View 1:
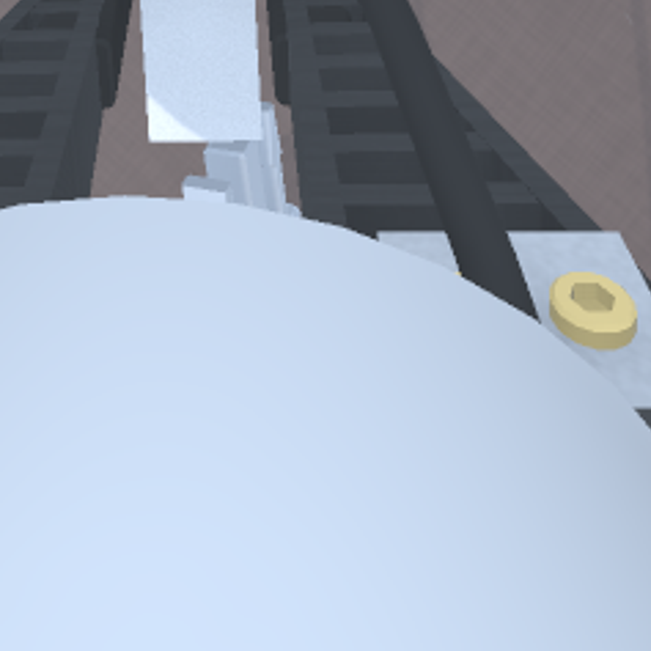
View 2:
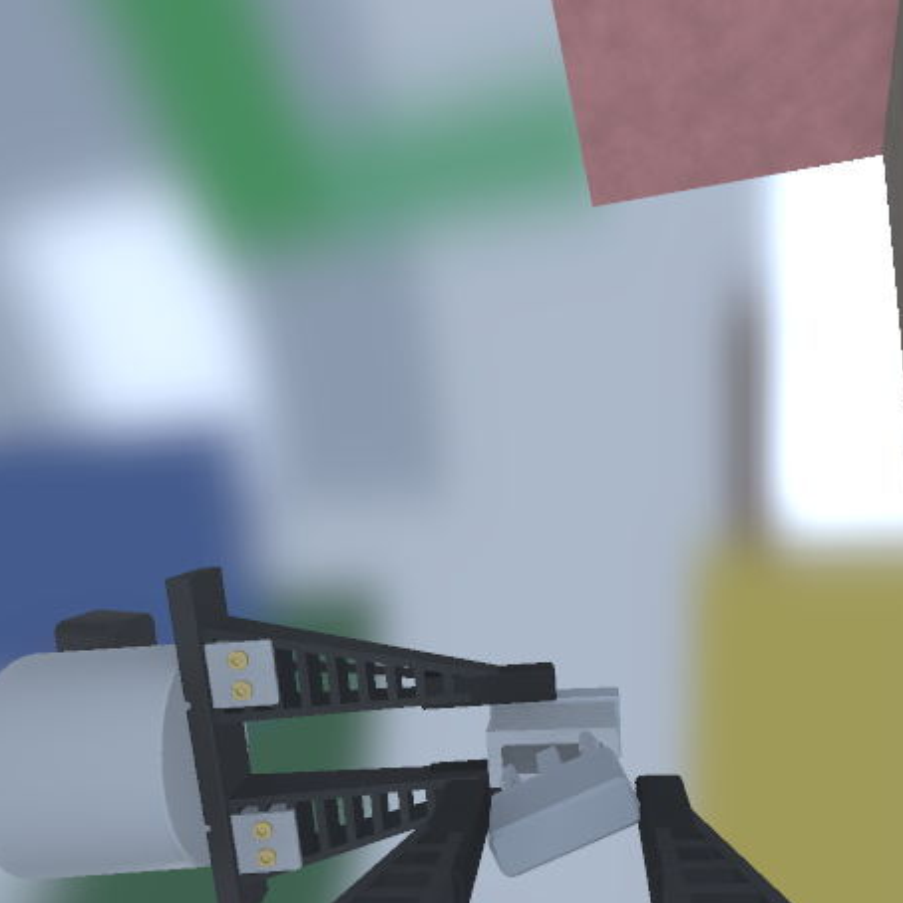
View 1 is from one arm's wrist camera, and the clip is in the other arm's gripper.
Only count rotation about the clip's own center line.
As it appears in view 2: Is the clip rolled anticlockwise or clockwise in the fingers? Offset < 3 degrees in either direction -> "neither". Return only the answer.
Anticlockwise
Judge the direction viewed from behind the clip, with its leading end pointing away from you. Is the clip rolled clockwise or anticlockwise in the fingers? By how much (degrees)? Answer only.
Anticlockwise, 21 degrees
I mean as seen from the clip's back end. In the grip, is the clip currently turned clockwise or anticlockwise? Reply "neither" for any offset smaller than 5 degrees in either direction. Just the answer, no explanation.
Anticlockwise
